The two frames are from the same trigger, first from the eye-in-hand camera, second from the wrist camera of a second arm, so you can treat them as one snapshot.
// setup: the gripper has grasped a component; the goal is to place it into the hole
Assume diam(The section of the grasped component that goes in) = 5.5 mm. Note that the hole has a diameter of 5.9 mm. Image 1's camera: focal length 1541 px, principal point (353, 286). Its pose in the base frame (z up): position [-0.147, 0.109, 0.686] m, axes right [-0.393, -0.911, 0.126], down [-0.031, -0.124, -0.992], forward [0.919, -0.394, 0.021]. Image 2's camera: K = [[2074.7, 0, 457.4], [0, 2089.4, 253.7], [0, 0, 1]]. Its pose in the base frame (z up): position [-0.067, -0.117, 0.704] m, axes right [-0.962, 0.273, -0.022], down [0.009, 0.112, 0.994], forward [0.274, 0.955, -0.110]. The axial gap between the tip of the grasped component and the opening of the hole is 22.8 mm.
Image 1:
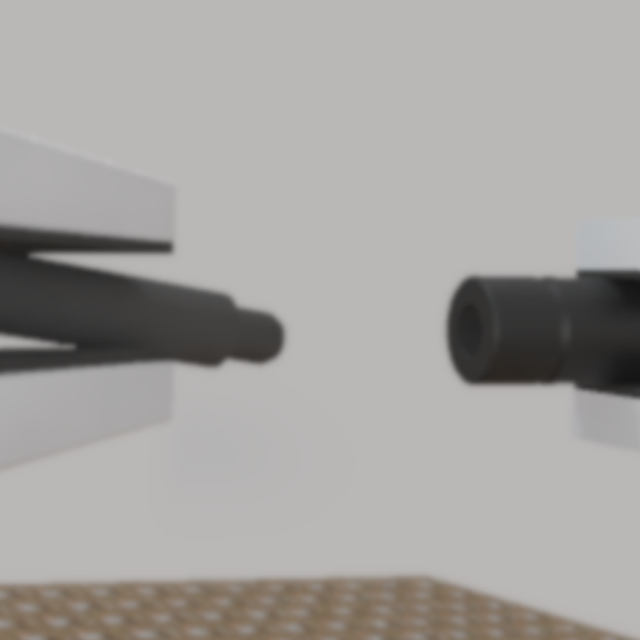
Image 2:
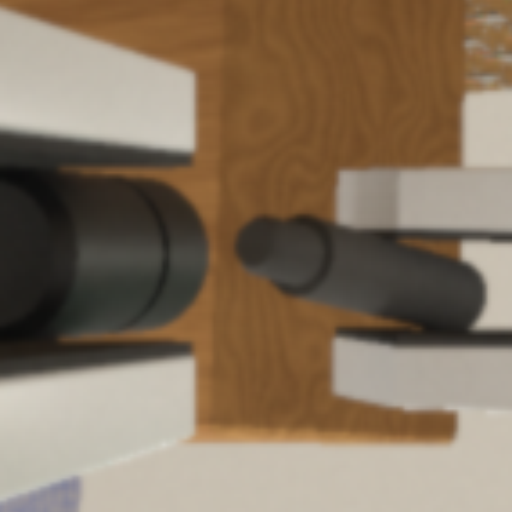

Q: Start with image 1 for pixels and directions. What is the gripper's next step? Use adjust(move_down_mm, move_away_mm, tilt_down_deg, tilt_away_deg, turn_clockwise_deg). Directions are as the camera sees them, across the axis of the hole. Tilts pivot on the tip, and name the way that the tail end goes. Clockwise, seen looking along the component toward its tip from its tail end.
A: adjust(-1.0, 0.5, 8, 16, 0)
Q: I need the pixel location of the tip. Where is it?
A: (272, 340)
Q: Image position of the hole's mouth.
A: (469, 330)
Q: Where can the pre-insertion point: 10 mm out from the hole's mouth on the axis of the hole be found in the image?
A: (385, 330)
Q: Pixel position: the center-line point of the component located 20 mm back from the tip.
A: (102, 310)
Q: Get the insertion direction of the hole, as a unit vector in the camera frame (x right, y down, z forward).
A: [0.92, 0.01, 0.39]
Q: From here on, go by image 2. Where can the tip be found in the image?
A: (254, 243)
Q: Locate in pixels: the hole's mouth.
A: (139, 254)
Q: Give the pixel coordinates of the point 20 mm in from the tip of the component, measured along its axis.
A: (377, 276)
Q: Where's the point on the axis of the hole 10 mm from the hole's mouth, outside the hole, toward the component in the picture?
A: (190, 254)
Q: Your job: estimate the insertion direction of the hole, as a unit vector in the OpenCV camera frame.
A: [-0.27, 0.00, -0.96]
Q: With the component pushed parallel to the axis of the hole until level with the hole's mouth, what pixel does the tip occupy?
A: (146, 241)
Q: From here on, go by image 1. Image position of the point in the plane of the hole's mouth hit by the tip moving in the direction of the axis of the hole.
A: (471, 339)
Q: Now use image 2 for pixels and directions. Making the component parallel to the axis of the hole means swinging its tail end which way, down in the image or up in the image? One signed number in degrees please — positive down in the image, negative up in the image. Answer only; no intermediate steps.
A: -9
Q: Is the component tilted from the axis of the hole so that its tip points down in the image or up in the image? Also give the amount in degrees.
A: 9 degrees up
